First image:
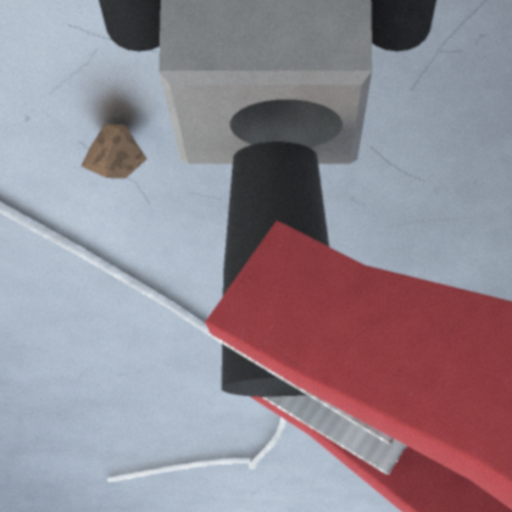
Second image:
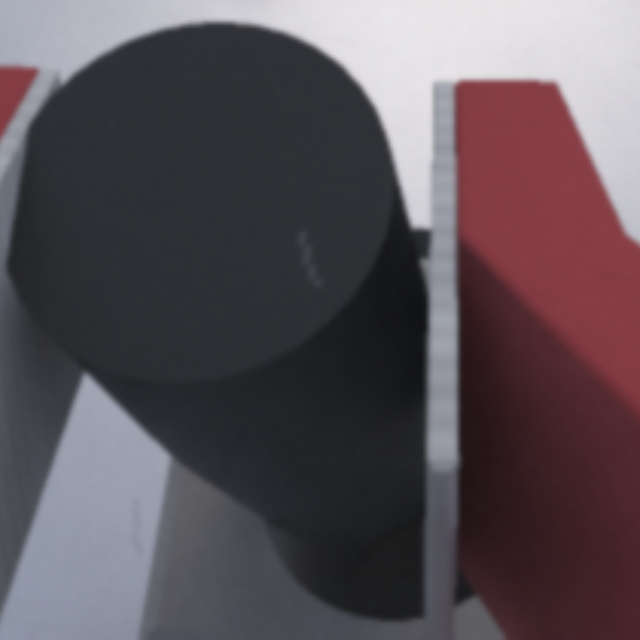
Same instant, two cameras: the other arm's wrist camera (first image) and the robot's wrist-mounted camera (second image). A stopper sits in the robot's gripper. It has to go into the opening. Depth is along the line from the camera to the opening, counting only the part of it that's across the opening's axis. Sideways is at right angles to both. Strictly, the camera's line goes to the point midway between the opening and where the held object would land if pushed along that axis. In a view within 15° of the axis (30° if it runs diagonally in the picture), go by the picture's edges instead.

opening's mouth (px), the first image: x=286, y=125
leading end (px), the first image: x=275, y=158
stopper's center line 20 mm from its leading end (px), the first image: x=278, y=276
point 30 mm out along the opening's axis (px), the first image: x=286, y=304
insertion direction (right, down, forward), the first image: [0.00, -0.98, 0.21]
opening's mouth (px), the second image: x=396, y=493
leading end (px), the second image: x=340, y=446
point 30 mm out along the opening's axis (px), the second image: x=328, y=323
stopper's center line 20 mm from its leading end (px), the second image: x=275, y=338
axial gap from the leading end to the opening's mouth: 0.42 cm
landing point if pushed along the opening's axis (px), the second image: x=349, y=465
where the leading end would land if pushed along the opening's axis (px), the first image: x=275, y=135

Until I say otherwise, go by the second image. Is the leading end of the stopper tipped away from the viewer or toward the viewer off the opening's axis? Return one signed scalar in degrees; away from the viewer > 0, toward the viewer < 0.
+0.4

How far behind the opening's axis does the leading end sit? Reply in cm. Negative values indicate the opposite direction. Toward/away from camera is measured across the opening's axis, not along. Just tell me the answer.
+0.32

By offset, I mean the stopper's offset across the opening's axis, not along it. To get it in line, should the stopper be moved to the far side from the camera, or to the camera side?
To the camera side, 3.2 mm.

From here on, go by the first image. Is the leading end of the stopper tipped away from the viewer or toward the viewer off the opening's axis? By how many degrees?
1.8° toward

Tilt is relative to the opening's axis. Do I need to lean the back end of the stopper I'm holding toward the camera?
Yes.

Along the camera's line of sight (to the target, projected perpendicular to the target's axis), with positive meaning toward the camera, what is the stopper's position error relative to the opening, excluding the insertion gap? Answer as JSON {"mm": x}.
{"mm": -3.4}
